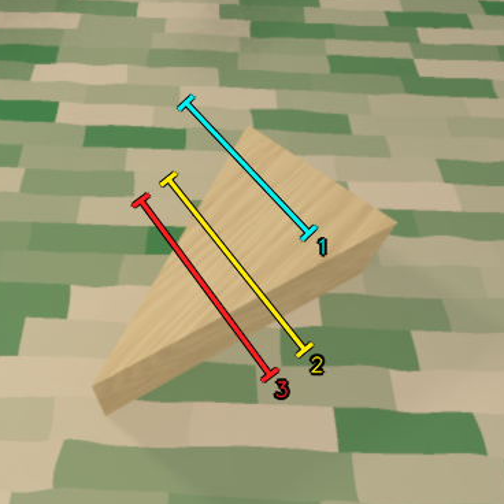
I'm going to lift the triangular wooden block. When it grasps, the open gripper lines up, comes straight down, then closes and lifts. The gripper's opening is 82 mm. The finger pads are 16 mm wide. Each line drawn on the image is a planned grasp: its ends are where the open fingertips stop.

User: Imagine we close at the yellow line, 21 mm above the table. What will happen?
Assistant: It's held firmly, and lifts cleanly.
